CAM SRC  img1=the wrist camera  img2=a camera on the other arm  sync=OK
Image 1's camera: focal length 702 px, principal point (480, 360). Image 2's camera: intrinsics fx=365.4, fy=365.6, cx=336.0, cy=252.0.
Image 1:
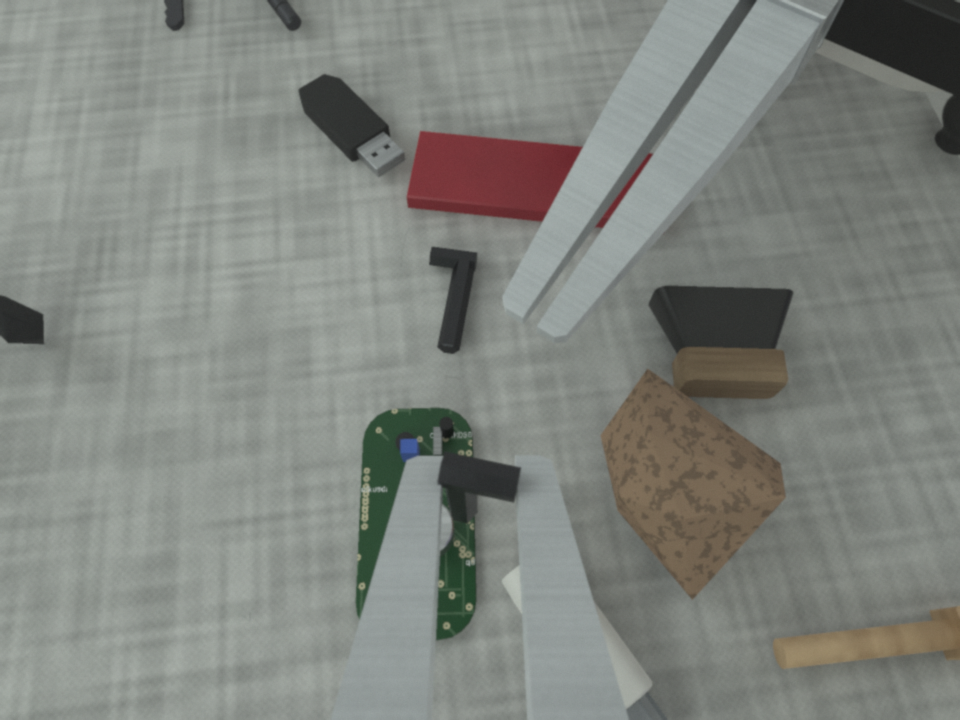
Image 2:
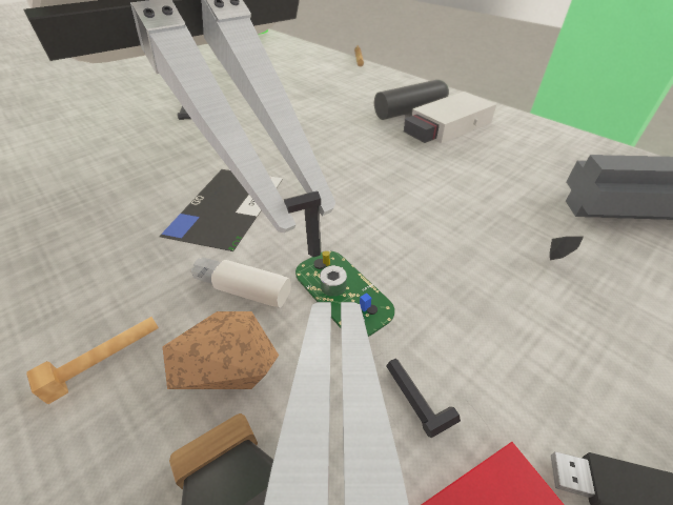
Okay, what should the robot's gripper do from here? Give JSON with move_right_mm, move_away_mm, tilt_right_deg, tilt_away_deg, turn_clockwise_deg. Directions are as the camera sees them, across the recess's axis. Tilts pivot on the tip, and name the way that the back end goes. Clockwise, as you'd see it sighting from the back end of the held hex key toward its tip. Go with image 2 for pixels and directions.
{"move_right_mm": 9.1, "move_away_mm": 5.1, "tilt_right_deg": 0, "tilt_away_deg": 0, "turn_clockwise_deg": -14}
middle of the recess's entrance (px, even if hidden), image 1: (425, 526)
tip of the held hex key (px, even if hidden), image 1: (463, 509)
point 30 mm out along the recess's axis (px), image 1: (415, 500)
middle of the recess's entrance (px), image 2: (333, 275)
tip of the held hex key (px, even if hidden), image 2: (314, 253)
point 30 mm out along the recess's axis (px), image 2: (332, 234)
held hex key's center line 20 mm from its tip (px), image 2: (312, 221)
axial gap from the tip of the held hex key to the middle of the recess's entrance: 22.6 mm
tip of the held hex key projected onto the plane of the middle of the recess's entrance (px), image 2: (316, 282)
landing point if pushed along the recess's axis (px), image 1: (464, 528)
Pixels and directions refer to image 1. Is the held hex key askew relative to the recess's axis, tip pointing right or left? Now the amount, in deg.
0.0°
